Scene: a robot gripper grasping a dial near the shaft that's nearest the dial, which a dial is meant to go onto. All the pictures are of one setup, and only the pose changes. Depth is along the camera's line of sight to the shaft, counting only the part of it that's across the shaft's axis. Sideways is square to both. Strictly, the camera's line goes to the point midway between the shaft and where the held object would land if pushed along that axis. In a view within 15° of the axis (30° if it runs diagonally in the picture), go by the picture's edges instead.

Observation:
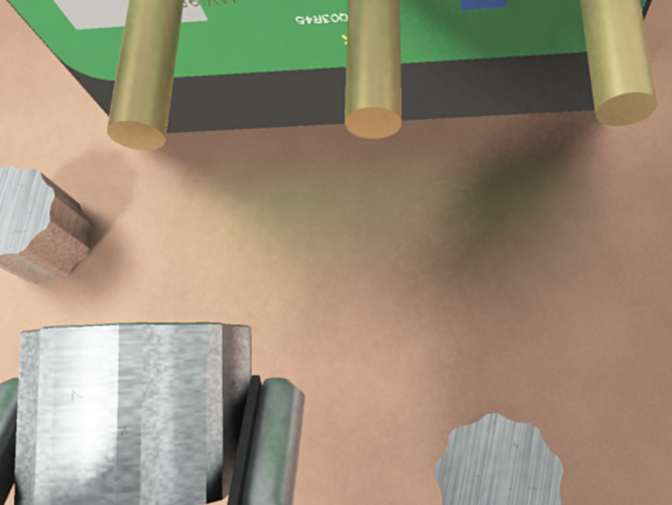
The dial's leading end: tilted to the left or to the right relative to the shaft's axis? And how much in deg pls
Left, 6.7°

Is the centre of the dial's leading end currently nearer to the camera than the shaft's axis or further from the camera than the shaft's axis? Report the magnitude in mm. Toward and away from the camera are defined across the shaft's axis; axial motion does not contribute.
Further, 8.9 mm

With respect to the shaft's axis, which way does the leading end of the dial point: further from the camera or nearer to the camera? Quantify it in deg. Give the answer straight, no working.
Nearer, 10.4°
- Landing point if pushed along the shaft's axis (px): [163, 171]
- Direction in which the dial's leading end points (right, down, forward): [-0.04, -0.99, 0.14]

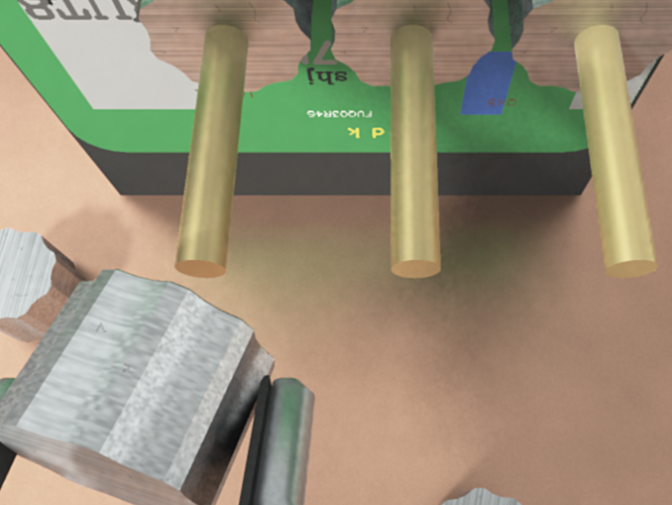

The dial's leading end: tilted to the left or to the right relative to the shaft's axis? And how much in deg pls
Right, 19.3°

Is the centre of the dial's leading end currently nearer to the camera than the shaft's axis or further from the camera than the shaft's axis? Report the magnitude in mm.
Nearer, 0.8 mm

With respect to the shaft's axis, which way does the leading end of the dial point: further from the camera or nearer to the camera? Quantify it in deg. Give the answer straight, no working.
Further, 6.9°
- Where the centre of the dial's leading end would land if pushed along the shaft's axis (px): [187, 265]
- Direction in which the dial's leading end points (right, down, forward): [0.28, -0.79, 0.54]

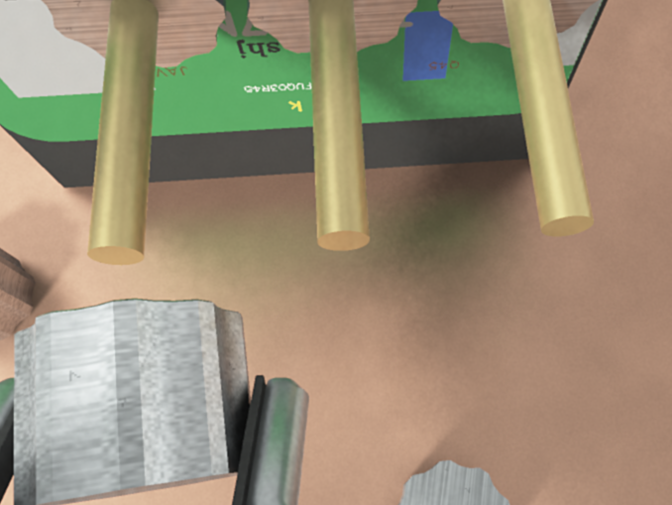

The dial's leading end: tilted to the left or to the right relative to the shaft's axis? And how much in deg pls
Left, 5.9°

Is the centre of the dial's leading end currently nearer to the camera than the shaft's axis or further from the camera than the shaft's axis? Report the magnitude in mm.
Further, 0.4 mm

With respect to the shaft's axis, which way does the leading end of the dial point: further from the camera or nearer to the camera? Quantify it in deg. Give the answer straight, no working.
Nearer, 0.3°
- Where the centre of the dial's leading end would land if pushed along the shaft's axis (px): [139, 258]
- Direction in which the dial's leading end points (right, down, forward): [-0.16, -0.94, 0.29]

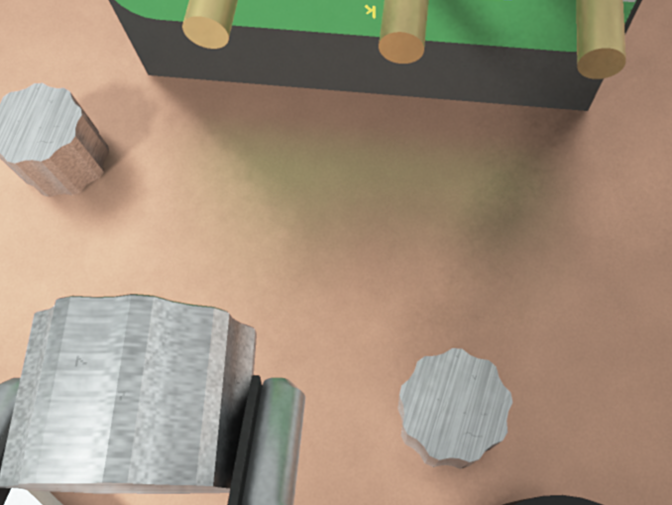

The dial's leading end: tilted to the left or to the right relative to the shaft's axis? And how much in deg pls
Left, 5.2°

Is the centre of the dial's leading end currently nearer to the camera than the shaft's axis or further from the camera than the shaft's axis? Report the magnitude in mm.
Further, 1.9 mm
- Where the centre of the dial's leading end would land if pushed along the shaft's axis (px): [219, 45]
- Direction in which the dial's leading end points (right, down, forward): [0.00, -0.93, 0.37]

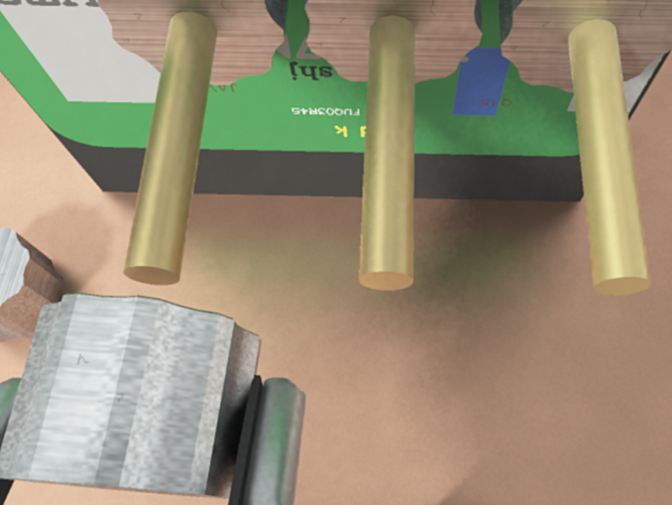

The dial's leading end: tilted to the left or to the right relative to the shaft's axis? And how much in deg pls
Right, 2.8°

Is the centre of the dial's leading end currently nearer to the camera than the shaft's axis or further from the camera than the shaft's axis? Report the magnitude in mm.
Further, 3.4 mm

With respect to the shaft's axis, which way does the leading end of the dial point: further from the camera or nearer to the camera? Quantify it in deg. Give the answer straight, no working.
Nearer, 1.1°
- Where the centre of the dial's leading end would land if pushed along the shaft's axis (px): [163, 285]
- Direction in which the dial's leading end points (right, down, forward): [0.08, -0.93, 0.37]

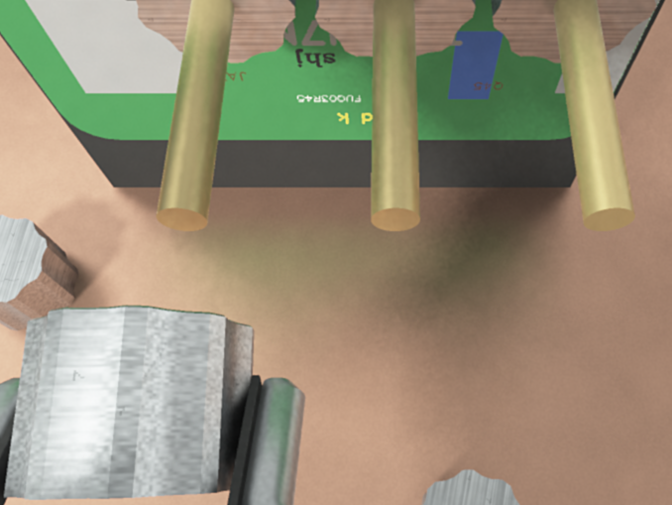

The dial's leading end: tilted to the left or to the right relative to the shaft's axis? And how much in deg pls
Left, 3.9°

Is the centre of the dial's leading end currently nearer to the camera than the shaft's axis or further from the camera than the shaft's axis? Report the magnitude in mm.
Nearer, 0.3 mm

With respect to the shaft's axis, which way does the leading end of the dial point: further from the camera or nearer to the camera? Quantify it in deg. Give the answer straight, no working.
Nearer, 7.0°
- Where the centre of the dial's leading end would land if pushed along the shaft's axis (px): [164, 216]
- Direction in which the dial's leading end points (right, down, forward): [-0.02, -0.96, 0.28]

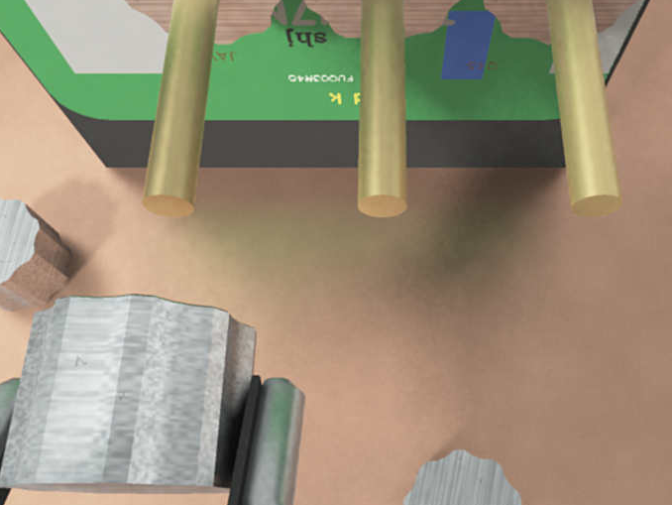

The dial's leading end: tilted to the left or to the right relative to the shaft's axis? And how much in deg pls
0.0°

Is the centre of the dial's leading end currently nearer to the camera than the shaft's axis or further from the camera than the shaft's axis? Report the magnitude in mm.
0.0 mm

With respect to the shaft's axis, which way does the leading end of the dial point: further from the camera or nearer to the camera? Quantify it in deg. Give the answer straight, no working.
0.0°
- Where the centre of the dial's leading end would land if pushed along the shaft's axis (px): [168, 206]
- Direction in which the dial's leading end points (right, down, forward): [0.00, -0.93, 0.37]
